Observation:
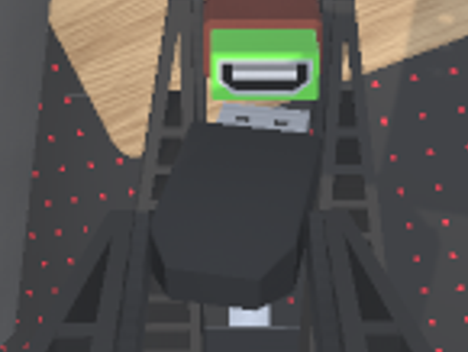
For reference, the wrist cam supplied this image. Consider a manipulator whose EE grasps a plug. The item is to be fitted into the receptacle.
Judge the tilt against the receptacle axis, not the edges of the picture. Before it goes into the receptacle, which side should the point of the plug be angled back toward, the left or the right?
It should be angled back toward the left.
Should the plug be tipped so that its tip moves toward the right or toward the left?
Its tip should move toward the left.
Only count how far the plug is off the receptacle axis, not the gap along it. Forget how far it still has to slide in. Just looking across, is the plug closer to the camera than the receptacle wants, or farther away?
farther away
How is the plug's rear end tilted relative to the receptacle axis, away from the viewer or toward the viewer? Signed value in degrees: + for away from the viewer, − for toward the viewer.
6.0
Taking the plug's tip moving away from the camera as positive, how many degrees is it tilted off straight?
-6.0°
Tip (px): (266, 117)
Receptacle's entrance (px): (264, 77)
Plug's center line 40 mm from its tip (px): (213, 286)
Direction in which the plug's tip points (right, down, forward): [0.18, -0.66, 0.73]
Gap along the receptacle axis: 11.5 mm
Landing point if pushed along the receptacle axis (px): (264, 85)
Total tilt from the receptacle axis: 13.8°
